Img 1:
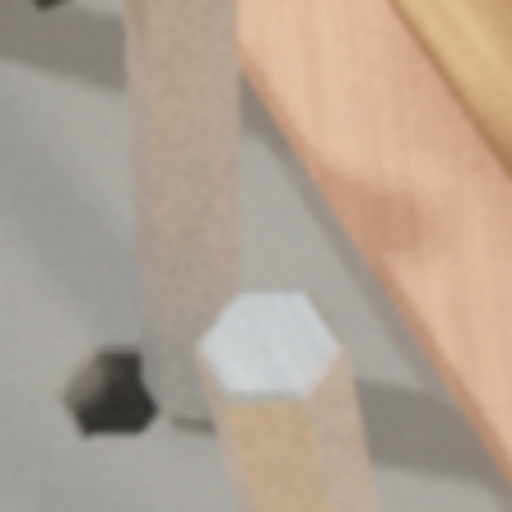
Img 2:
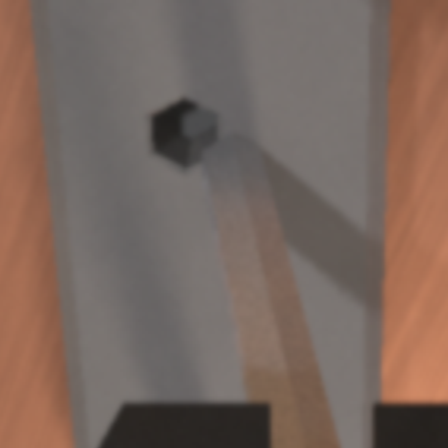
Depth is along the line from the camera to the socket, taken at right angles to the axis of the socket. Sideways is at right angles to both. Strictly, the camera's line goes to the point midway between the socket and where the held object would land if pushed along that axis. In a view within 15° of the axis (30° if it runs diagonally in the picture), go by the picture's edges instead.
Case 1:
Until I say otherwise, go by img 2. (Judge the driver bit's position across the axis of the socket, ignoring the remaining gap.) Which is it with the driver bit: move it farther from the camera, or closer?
Move it closer to the camera, 1.4 mm.
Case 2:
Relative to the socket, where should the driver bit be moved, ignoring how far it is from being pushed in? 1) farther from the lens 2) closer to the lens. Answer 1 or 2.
2
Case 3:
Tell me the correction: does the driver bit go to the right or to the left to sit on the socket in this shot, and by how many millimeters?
To the left, 3.4 millimeters
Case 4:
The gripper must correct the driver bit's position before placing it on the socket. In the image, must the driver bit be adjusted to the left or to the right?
To the left
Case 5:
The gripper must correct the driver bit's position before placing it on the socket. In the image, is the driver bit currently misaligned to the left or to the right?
To the right
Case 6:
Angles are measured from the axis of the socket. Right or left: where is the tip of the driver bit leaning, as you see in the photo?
left
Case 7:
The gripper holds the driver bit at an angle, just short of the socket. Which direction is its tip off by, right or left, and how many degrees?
Left, 8 degrees
